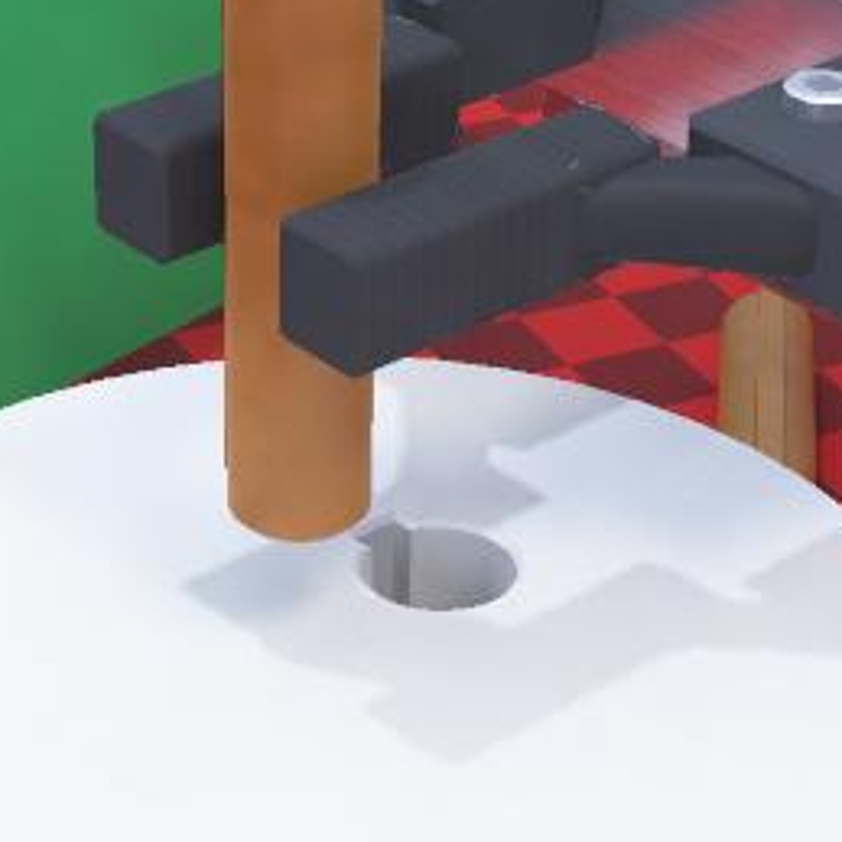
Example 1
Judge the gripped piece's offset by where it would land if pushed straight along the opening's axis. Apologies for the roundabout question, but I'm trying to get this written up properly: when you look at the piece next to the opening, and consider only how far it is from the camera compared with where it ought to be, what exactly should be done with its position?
Move it farther from the camera
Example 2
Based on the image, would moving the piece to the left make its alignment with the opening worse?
Yes
